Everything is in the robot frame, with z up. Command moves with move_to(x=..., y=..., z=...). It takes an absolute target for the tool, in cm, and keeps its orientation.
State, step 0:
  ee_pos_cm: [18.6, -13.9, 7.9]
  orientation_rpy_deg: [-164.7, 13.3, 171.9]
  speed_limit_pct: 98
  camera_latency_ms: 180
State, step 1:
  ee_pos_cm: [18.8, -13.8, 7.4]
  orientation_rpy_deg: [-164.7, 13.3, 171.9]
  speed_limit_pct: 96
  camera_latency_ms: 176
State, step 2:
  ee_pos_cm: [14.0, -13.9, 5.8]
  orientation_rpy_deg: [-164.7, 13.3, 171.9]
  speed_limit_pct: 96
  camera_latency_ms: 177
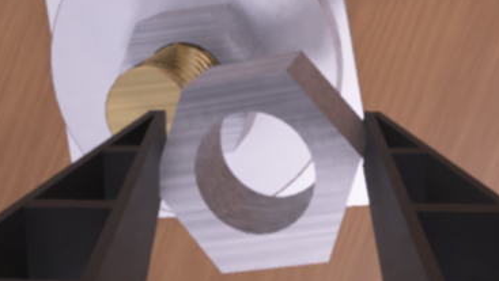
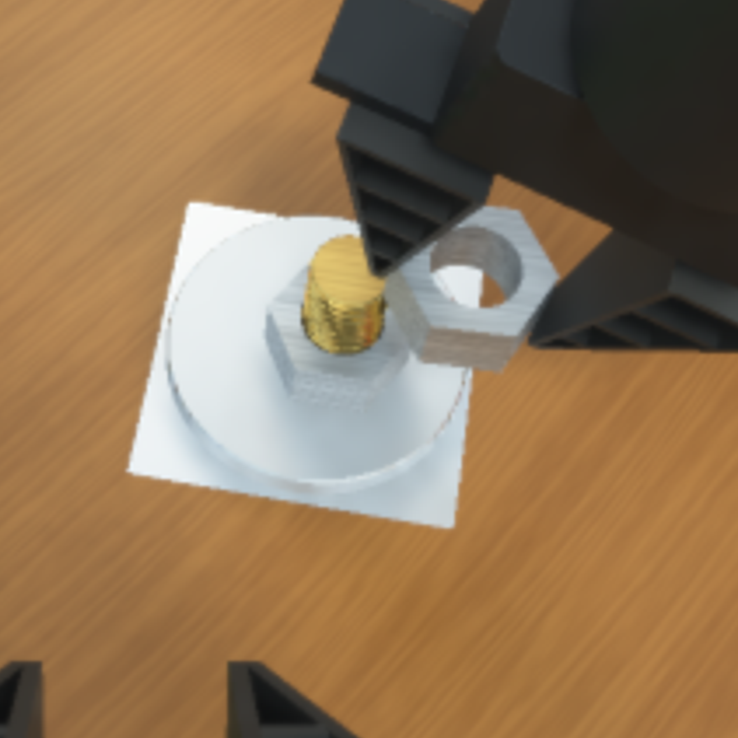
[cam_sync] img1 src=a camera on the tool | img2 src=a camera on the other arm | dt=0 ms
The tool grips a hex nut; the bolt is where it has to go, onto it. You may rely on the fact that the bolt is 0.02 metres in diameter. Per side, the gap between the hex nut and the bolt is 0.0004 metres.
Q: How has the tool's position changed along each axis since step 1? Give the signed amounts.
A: [-4.8, -0.1, -1.6]
